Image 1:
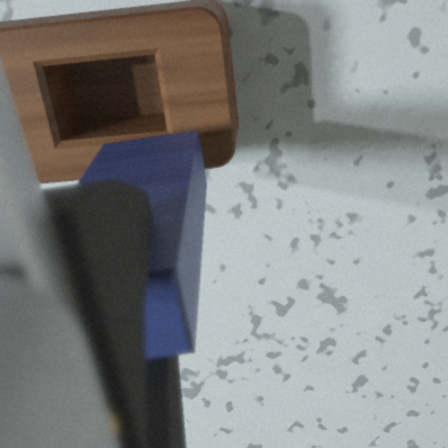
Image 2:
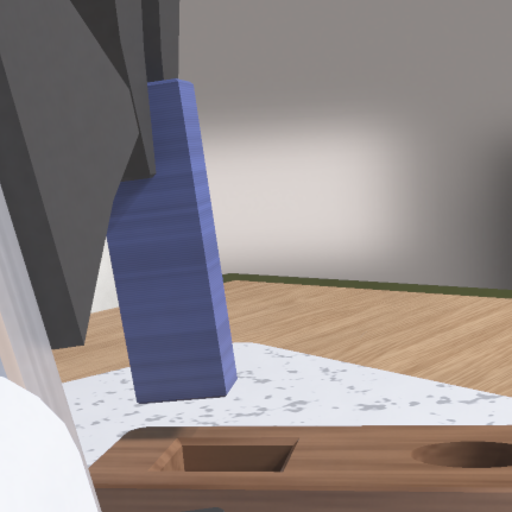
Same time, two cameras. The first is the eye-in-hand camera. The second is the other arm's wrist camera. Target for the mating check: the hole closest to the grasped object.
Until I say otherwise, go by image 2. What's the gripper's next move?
Tilt the grasped object's rear end 4° right, pivoting on its leading end. Roll it 2° clockwise, as seen from its rear end. Move the grasped object 9.1 mm right and 19.9 mm to the near side. Then push it straight in.

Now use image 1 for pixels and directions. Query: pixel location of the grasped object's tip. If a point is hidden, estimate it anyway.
[156, 163]

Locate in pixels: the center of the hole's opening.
[104, 100]

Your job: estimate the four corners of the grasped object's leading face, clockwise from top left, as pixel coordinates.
[107, 145], [195, 132], [204, 180], [119, 192]

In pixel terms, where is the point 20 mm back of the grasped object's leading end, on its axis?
[148, 186]

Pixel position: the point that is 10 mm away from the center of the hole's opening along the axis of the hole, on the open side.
[96, 108]

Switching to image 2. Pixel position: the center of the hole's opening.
[226, 453]

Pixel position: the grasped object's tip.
[188, 393]

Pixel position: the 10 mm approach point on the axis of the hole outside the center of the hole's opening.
[223, 419]

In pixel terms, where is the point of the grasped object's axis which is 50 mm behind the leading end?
[160, 223]

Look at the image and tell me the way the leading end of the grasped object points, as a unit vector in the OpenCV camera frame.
[0.13, 0.96, 0.25]

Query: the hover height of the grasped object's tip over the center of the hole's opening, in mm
12.6 mm

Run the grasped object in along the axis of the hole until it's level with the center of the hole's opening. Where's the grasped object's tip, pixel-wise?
[192, 433]

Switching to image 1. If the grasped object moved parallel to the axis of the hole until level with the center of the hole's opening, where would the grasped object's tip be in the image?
[162, 149]

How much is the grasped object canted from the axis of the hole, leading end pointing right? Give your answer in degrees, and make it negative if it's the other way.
-3

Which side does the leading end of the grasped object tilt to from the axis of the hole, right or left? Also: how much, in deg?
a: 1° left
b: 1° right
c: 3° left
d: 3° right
c
